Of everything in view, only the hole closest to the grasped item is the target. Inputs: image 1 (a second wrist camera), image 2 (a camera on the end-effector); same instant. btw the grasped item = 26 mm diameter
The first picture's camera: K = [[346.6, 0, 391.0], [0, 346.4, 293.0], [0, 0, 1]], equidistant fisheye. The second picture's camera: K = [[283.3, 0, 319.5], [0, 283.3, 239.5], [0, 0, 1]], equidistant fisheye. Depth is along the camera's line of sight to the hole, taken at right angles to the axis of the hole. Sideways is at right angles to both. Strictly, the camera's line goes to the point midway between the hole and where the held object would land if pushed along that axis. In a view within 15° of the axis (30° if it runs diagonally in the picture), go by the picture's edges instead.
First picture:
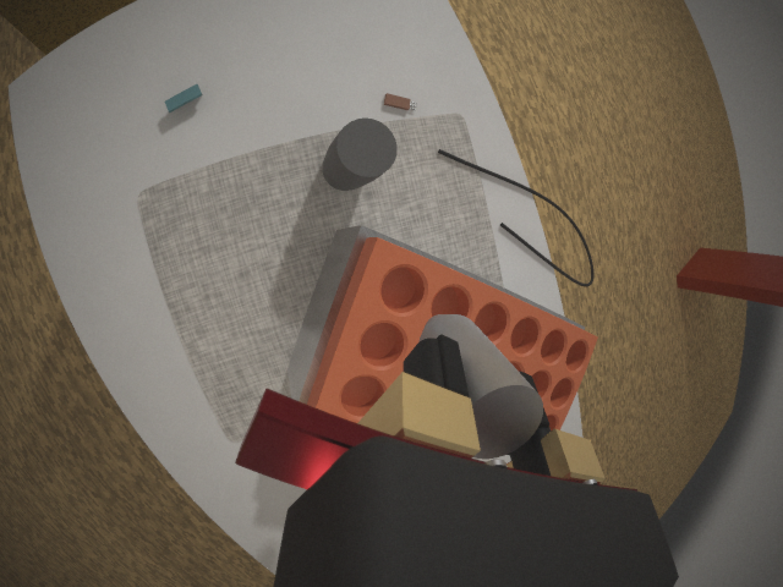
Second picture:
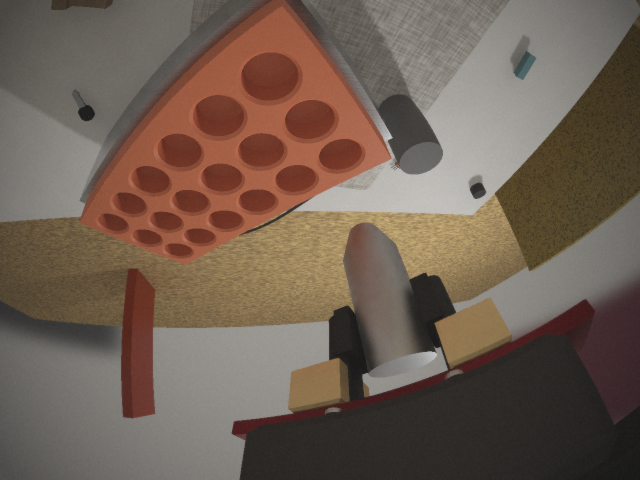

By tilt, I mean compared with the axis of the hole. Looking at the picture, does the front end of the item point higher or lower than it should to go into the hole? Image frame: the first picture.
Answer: higher

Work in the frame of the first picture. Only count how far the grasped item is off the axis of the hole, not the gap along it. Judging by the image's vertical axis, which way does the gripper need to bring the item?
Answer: Up

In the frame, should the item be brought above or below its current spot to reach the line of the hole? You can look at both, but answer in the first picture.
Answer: Above

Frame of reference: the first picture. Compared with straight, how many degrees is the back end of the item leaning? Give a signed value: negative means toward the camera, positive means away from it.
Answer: -7°

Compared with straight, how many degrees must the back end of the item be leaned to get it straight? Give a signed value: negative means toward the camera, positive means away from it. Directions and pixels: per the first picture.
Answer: +7°

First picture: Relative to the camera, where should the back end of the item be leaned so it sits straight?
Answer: Away from the camera

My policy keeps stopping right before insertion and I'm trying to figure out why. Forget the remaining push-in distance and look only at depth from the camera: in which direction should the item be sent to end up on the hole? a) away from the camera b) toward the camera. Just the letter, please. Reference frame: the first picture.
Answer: a
